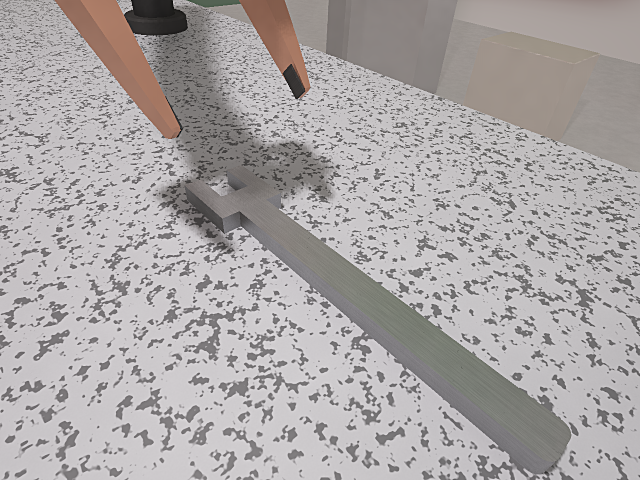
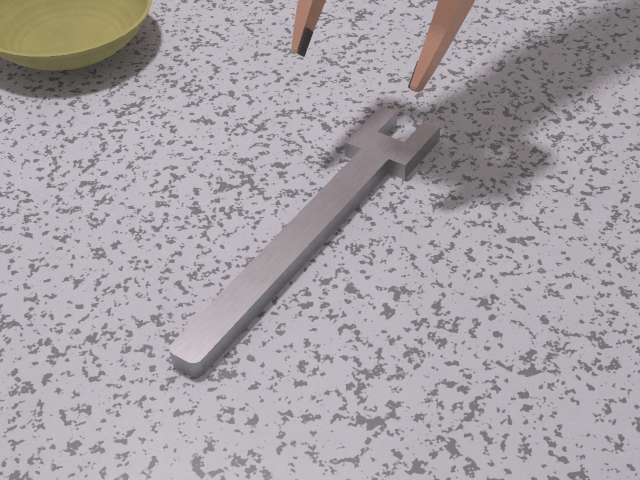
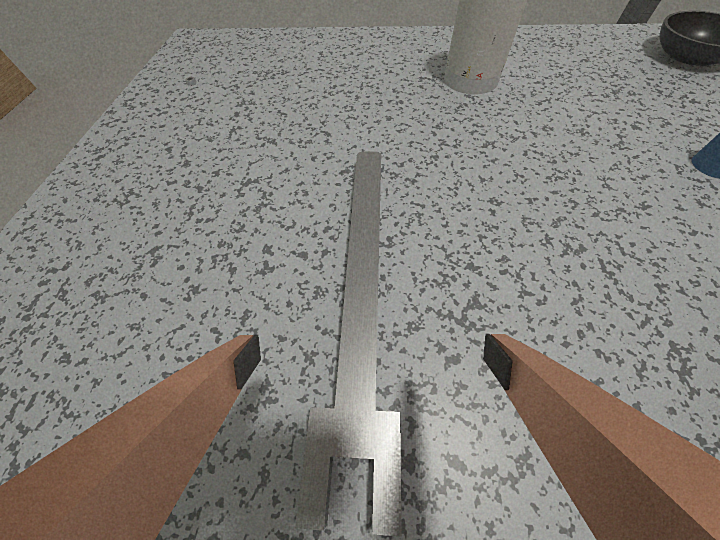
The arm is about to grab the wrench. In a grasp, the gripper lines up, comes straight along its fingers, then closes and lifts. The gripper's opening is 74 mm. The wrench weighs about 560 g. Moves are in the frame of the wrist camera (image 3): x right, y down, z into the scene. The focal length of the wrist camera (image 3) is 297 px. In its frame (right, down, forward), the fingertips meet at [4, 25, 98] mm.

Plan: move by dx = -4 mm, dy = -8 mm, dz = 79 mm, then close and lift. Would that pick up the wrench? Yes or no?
No

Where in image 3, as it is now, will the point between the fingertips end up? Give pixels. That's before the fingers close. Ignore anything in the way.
[358, 299]

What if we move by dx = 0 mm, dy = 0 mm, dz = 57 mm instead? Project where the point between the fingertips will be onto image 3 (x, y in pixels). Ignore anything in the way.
[366, 318]

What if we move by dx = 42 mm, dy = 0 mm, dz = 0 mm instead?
[498, 346]

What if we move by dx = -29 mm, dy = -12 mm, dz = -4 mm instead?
[279, 312]

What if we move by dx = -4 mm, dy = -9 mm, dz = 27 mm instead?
[358, 309]

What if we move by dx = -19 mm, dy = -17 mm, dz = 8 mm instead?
[315, 292]

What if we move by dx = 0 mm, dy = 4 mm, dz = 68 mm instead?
[366, 322]

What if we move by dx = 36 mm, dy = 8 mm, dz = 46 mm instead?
[441, 337]
